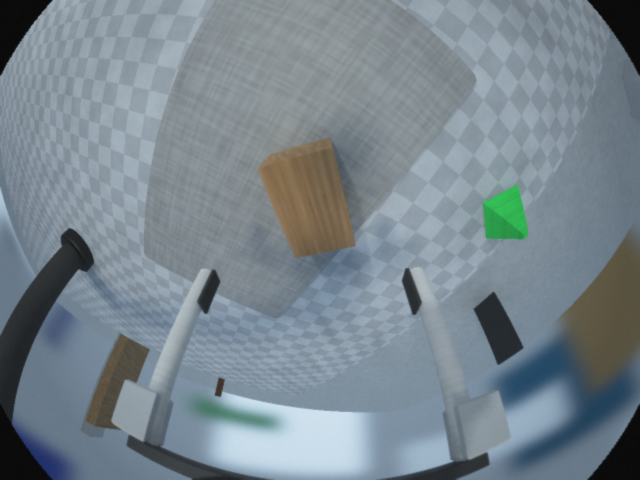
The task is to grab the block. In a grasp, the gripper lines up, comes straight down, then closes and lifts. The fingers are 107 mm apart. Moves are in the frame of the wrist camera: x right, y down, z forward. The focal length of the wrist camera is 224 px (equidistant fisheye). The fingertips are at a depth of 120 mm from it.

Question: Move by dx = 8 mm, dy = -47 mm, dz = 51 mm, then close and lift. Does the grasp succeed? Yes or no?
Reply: Yes

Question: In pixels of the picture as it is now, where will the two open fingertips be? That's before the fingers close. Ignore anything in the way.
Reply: (255, 207) and (389, 204)

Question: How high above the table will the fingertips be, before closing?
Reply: 29 mm
